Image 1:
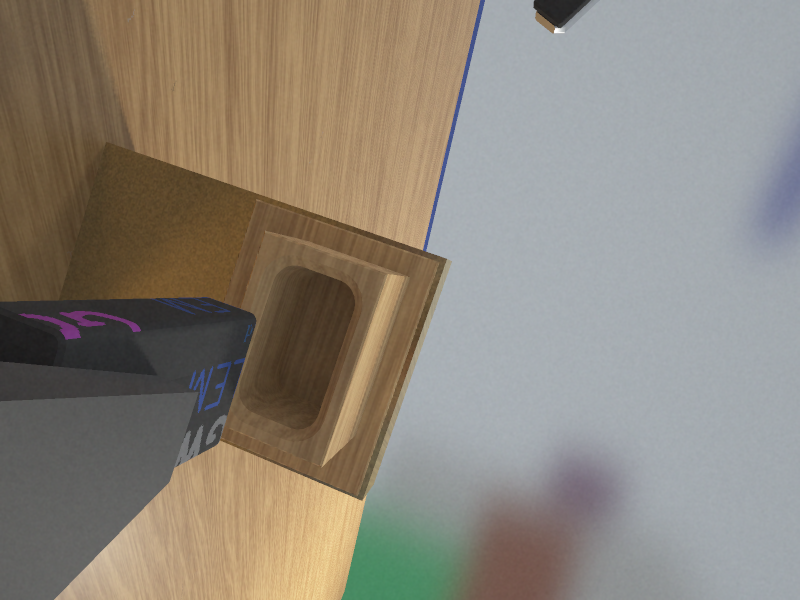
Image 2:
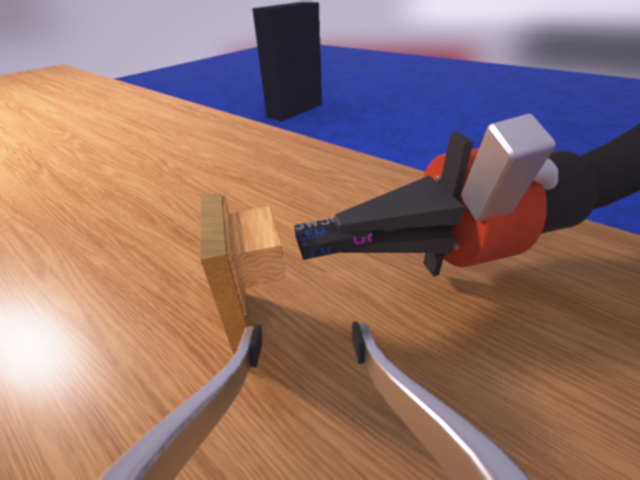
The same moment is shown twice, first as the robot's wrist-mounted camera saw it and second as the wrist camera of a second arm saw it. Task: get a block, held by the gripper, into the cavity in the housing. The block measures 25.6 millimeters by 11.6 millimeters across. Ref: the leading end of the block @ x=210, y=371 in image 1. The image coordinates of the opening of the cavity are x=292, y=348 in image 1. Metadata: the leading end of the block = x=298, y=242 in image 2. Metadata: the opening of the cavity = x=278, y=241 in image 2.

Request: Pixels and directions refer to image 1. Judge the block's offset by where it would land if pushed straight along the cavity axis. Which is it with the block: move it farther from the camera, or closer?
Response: Move it closer to the camera, 10.9 mm.
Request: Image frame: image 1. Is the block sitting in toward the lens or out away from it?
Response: out
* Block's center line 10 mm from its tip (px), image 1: x=180, y=379
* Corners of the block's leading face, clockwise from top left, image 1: x=204, y=298, x=256, y=316, x=216, y=445, x=166, y=424
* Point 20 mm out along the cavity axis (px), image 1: x=249, y=360
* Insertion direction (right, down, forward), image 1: [0.18, -0.02, 0.98]
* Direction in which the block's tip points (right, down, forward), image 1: [0.18, -0.02, 0.98]
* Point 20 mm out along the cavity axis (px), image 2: x=309, y=235
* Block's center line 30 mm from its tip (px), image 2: x=341, y=233
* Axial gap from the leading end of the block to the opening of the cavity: 13.6 mm
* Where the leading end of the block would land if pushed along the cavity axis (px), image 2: x=278, y=246
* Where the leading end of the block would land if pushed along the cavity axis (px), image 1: x=243, y=362
